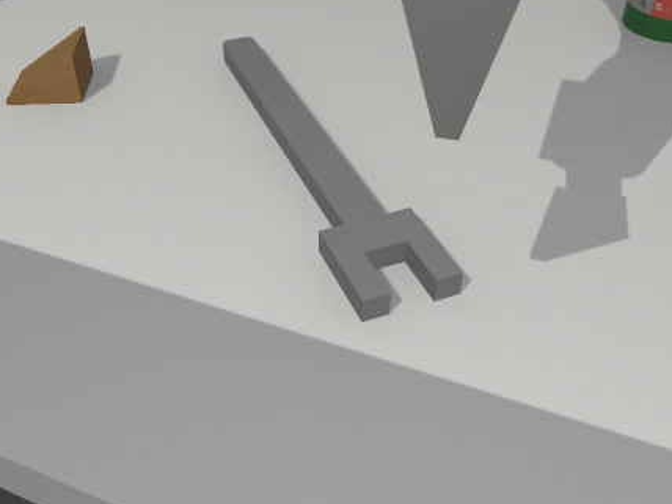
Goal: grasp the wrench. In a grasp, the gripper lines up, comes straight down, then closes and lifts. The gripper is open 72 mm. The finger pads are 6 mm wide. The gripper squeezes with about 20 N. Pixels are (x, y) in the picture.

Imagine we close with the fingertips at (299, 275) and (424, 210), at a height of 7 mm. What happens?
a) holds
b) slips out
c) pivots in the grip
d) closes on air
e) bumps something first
c
